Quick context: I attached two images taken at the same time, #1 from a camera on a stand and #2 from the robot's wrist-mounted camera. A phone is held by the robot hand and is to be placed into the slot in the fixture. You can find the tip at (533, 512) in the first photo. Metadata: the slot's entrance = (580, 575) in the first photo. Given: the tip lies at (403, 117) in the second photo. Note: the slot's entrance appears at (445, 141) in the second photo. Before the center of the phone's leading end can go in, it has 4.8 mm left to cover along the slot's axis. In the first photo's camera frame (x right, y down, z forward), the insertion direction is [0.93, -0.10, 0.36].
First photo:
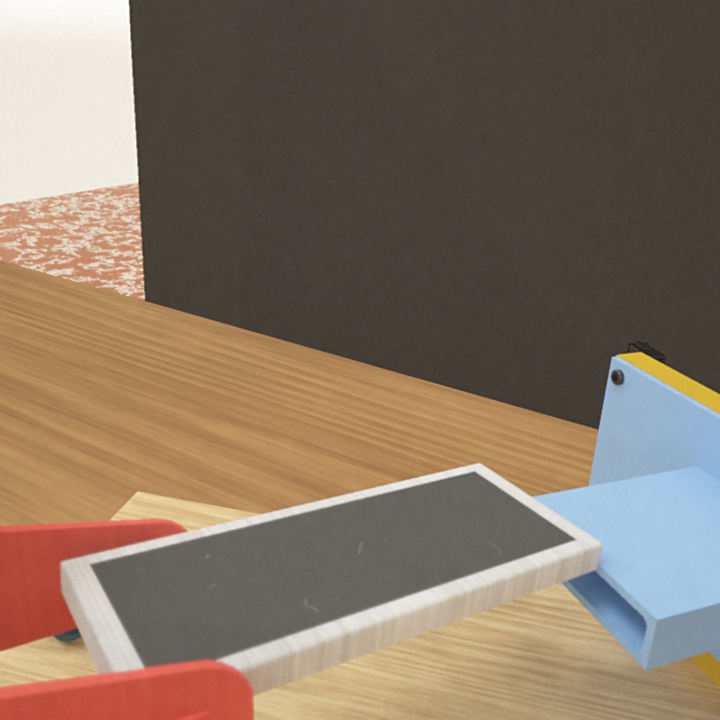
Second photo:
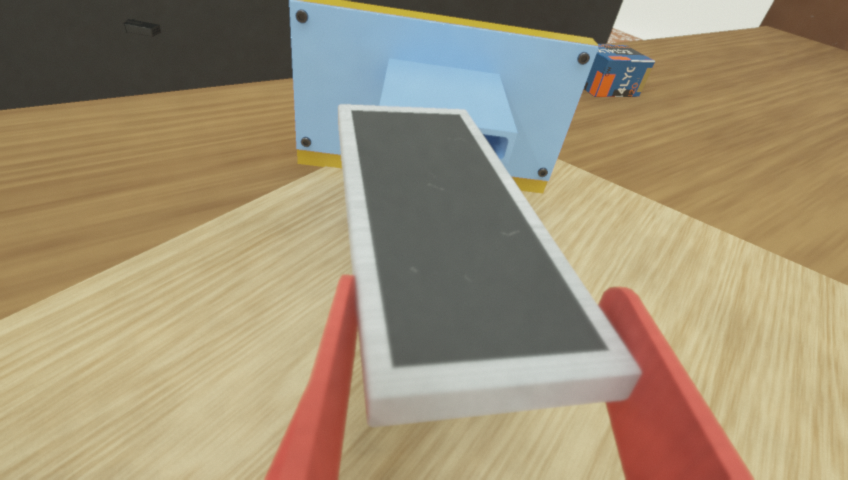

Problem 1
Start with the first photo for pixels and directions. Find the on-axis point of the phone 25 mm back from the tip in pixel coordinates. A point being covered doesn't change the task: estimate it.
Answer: (463, 532)

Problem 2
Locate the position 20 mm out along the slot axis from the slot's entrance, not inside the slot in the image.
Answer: (515, 591)

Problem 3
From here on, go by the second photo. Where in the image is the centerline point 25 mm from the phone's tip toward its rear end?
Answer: (415, 147)

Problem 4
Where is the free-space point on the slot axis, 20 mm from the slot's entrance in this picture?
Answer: (446, 167)

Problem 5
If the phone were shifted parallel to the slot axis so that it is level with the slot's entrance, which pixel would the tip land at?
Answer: (404, 111)

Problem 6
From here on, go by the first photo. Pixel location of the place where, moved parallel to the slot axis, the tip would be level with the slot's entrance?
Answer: (548, 509)

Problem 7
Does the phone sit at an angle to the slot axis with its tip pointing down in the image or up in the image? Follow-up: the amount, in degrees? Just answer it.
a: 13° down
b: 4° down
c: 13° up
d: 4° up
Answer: d

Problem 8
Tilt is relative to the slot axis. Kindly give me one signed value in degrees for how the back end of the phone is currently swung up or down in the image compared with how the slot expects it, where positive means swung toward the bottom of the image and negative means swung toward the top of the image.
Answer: +4°

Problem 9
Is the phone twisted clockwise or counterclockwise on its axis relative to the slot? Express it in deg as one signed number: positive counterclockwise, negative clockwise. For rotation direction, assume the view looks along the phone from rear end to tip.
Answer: +1

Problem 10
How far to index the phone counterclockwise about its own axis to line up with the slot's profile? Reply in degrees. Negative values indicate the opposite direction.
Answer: -1

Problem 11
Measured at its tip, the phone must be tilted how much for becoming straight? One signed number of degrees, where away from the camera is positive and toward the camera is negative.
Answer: -11°

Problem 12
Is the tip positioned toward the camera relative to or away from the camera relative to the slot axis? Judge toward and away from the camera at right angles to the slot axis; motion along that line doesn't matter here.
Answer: away

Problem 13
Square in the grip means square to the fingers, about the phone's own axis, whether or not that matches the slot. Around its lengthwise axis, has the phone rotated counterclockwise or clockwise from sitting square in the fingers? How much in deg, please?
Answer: 4° clockwise

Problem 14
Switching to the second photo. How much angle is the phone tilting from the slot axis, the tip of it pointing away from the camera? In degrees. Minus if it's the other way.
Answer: +2

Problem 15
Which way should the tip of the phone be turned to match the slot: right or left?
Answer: Right
